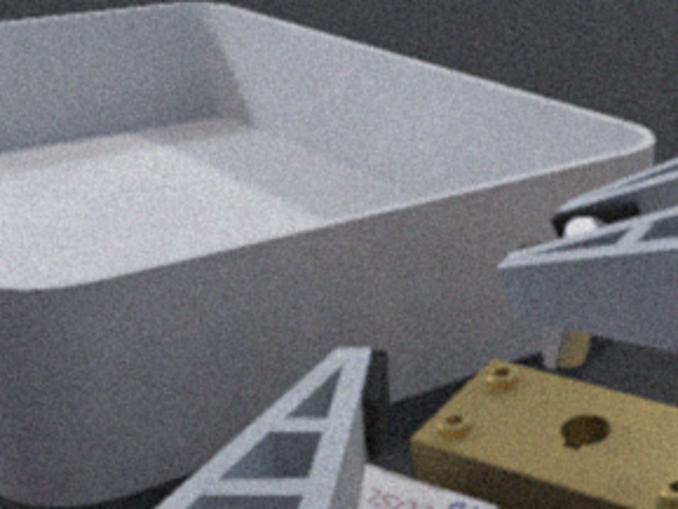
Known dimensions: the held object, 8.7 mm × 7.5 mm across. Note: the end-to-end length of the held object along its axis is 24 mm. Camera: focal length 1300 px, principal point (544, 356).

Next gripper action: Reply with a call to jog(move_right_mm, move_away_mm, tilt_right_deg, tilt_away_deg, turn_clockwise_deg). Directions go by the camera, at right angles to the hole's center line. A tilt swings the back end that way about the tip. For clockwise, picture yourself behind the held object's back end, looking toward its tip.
jog(2.7, -1.7, -13, 10, 1)

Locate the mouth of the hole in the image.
(585, 429)

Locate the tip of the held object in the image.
(563, 351)

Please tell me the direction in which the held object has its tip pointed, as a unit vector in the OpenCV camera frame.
[-0.16, 0.72, 0.68]

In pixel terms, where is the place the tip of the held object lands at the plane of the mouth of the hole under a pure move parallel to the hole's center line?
(569, 424)

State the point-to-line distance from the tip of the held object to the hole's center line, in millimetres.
3.2 mm
